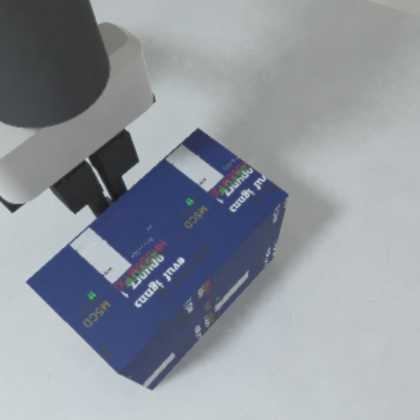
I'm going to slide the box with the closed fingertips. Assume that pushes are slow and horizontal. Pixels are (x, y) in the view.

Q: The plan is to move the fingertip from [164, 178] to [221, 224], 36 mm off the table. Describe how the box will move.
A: It slides, and turns clockwise by about 25° (seen from above).
